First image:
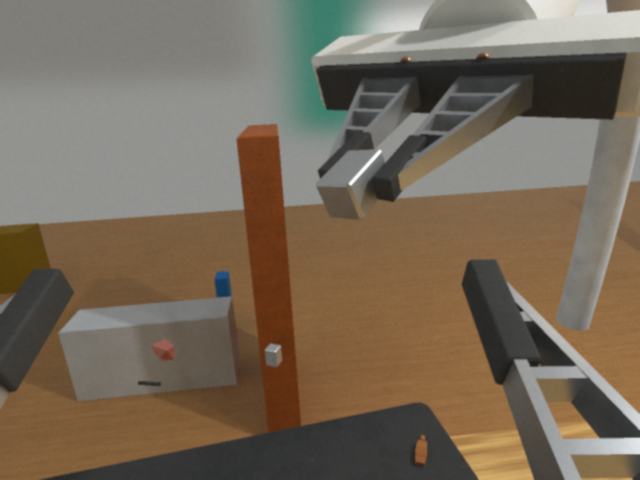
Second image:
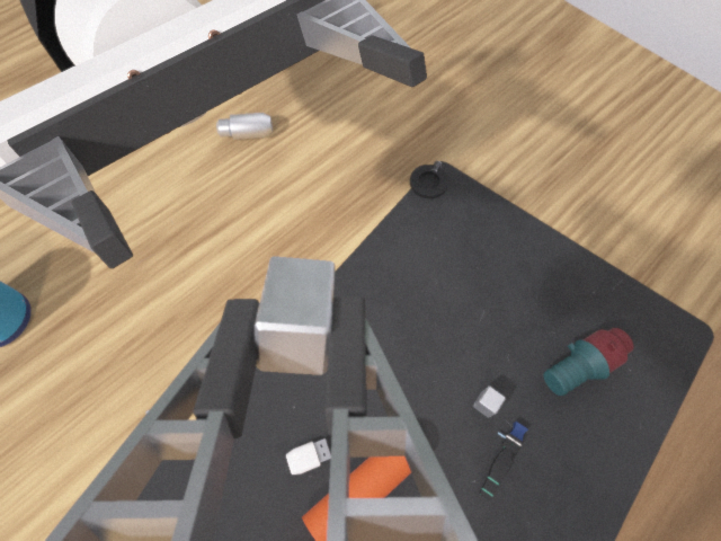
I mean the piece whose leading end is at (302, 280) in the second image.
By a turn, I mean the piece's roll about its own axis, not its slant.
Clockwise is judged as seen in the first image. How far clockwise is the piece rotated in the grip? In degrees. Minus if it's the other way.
-8
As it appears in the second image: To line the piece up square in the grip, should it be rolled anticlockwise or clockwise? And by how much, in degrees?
anticlockwise, 8°
